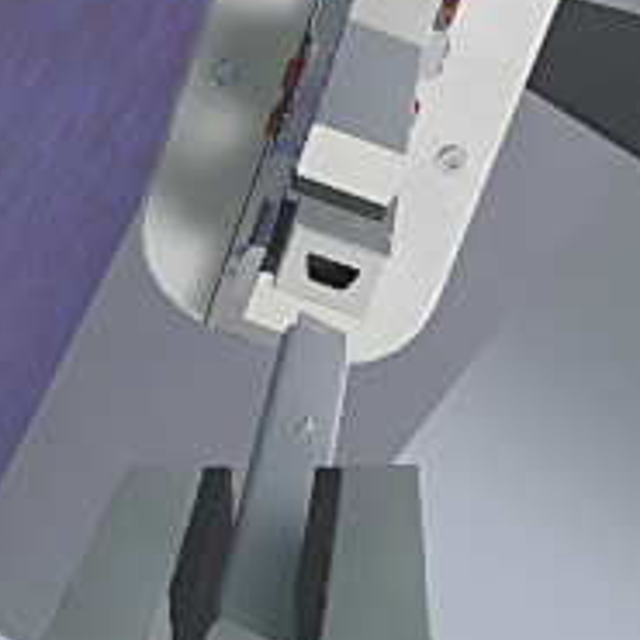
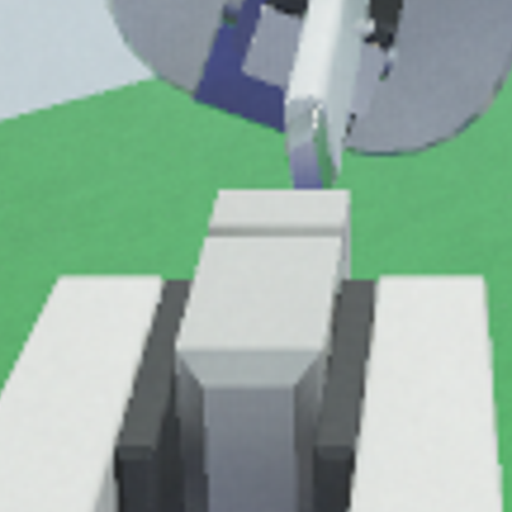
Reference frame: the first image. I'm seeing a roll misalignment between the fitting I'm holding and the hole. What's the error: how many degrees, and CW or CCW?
8° CW
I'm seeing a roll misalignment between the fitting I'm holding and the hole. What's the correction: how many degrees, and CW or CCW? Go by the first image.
8° CCW
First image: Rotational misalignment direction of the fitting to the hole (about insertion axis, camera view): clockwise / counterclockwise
clockwise
